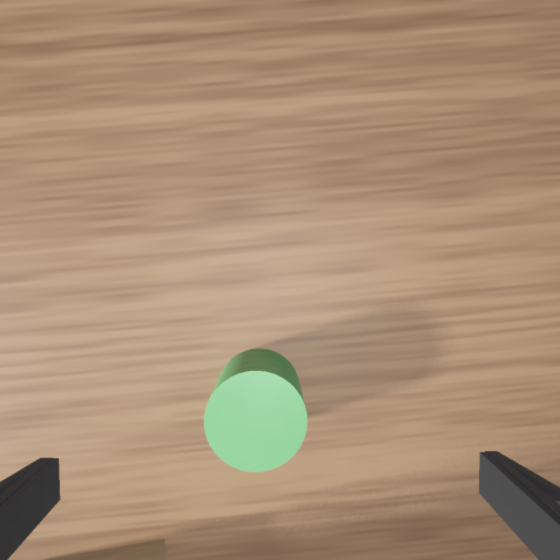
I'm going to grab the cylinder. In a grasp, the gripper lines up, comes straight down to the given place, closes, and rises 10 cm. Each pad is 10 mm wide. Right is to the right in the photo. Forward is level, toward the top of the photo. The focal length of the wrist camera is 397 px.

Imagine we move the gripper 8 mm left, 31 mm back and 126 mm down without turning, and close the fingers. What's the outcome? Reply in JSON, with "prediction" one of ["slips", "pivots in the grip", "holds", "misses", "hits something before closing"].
{"prediction": "holds"}

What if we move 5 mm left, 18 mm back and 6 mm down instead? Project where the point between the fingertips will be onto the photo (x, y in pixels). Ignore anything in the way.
(252, 532)

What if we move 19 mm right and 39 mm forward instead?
(354, 306)

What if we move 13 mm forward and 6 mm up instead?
(271, 434)

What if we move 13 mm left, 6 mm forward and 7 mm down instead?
(220, 437)

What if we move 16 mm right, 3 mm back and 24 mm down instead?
(325, 440)

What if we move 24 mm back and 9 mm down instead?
(271, 546)

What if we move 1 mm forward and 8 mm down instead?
(271, 452)
